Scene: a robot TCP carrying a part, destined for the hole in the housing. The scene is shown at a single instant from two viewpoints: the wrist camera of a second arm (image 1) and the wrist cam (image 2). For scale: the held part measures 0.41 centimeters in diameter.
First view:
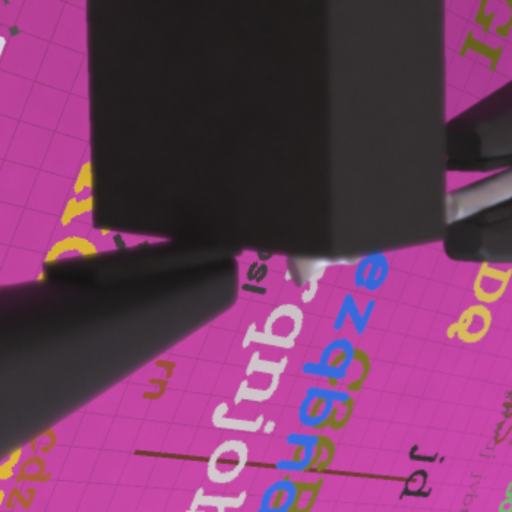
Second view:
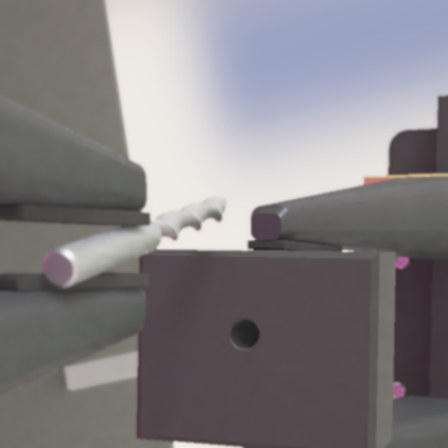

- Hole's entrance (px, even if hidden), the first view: (312, 114)
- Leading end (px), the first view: (294, 271)
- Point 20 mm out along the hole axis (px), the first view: (417, 107)
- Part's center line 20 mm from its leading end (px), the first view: (396, 229)
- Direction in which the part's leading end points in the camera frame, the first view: [-0.70, 0.21, -0.68]
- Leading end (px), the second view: (219, 208)
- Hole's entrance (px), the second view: (244, 334)
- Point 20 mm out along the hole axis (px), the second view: (205, 344)
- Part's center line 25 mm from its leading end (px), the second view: (165, 228)
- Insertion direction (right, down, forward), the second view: [0.35, -0.01, 0.94]
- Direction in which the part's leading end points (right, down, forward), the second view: [0.35, -0.16, 0.92]
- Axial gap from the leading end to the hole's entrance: 1 mm
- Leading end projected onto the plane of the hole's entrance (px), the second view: (220, 208)
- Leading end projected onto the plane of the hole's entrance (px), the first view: (290, 272)

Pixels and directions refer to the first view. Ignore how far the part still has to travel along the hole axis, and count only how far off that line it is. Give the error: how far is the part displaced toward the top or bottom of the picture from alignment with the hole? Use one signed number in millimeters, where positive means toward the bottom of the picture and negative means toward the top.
+18 mm

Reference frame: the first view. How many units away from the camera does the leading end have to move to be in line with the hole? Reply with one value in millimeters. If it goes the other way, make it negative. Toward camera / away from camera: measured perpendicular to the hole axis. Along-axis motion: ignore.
-7

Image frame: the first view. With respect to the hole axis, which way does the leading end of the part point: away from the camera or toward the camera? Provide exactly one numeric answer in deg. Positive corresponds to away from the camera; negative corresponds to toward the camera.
1.5

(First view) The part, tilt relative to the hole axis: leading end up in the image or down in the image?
Down

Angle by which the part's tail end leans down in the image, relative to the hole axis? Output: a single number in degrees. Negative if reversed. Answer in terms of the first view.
-8.4
